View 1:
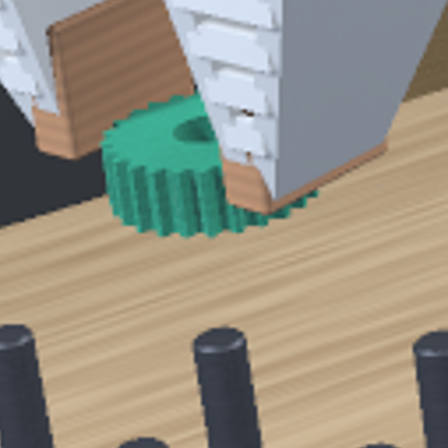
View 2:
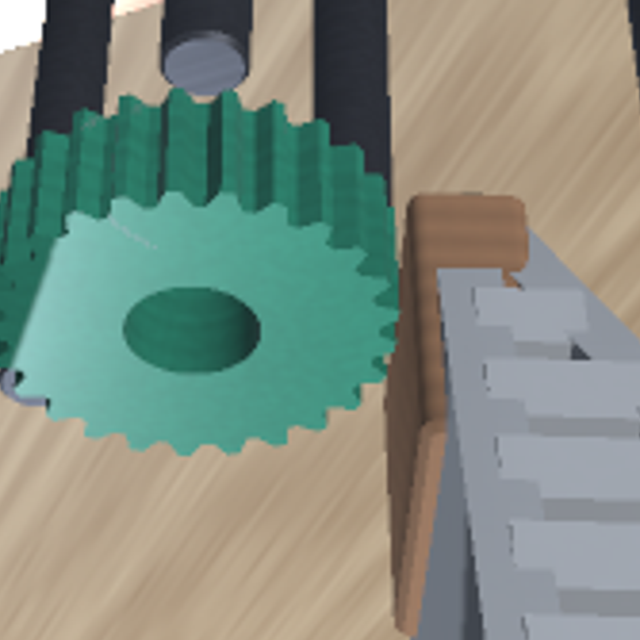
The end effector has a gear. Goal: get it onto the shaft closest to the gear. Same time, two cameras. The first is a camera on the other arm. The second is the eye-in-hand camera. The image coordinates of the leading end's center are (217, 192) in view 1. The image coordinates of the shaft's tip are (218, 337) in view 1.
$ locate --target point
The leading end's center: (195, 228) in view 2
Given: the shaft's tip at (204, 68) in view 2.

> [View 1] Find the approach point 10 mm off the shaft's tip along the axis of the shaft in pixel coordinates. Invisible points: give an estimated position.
(205, 256)
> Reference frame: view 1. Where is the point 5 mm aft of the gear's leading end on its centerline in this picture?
(211, 151)
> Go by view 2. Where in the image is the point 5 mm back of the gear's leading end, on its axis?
(193, 294)
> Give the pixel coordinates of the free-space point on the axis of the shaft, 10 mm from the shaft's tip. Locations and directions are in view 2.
(198, 182)
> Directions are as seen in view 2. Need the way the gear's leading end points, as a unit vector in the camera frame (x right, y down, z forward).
[0.02, -0.65, 0.76]
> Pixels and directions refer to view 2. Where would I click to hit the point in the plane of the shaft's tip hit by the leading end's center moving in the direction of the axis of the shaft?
(205, 33)
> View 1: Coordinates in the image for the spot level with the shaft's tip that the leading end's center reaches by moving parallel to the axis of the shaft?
(238, 326)
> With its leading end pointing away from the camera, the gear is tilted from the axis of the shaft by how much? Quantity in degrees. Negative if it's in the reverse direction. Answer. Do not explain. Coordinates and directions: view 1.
+0.7
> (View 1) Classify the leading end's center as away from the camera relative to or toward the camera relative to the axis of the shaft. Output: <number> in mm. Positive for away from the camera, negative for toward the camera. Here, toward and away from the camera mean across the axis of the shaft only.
+2
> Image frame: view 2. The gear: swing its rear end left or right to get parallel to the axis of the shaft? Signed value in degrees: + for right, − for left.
-1.0
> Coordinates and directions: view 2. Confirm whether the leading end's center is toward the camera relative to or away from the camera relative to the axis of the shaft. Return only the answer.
toward
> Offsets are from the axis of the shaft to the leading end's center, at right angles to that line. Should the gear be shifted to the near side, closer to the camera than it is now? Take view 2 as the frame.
No
